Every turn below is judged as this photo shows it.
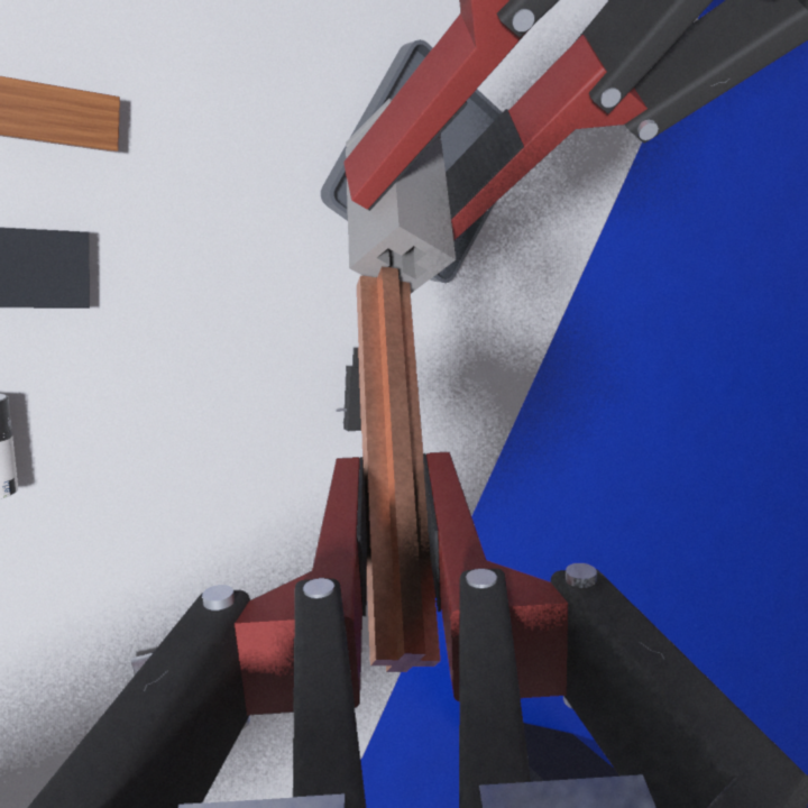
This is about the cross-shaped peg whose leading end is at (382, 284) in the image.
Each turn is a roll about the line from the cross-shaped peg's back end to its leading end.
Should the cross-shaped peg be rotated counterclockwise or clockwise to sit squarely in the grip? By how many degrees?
Counterclockwise, 17 degrees
